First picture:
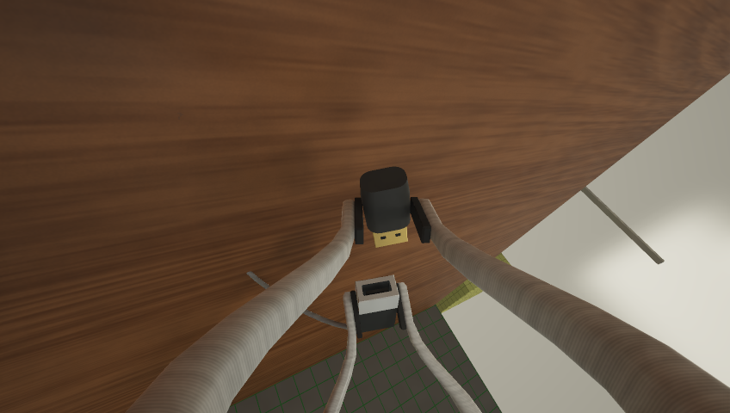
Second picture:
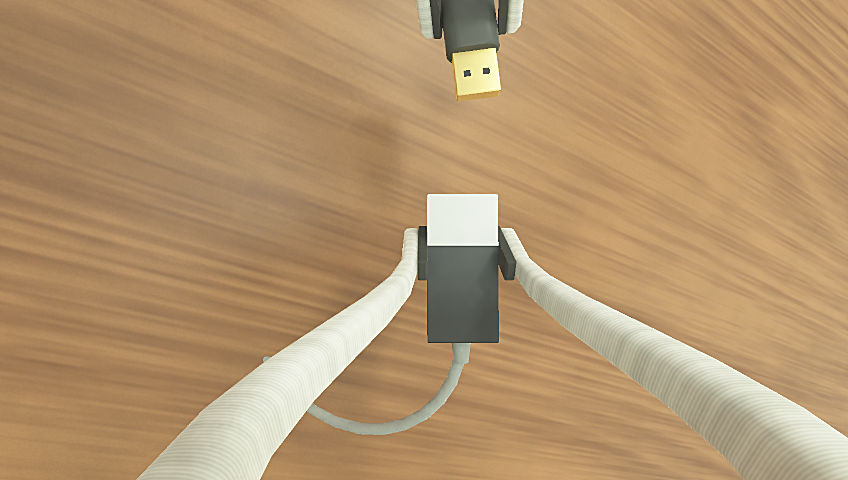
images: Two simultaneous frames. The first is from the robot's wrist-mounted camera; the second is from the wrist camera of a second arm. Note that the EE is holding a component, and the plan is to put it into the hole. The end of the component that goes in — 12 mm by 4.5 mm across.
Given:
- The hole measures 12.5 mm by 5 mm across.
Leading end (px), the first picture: x=390, y=239
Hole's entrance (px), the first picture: x=376, y=288
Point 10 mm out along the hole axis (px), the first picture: x=377, y=277
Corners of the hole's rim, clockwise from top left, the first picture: x=361, y=285, x=389, y=280, x=392, y=290, x=363, y=296
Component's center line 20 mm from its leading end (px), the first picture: x=386, y=206
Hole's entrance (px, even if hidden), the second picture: x=460, y=196
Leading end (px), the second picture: x=478, y=96
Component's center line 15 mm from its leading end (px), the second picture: x=471, y=43
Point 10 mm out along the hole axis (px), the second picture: x=460, y=159
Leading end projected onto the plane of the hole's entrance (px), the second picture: x=478, y=199
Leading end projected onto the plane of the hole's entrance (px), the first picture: x=387, y=277
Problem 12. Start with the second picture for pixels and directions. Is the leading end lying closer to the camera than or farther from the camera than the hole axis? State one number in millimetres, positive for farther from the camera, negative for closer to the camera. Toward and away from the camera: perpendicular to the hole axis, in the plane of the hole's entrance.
4.9
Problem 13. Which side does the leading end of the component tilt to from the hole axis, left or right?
Right
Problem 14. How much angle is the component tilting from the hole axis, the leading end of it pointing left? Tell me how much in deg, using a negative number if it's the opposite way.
-7
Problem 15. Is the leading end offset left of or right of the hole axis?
Right
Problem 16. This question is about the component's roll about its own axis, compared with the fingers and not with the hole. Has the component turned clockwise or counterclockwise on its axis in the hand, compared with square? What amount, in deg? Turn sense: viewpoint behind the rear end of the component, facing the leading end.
7° counterclockwise
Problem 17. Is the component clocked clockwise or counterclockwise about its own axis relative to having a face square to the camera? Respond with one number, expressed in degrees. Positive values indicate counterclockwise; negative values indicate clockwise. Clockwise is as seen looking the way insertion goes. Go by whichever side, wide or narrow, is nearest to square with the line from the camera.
10
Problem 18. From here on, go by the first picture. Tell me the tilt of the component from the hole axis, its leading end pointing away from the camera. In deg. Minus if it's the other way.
2
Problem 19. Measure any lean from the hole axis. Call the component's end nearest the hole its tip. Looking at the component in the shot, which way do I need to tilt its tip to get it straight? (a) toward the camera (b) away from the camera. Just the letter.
a
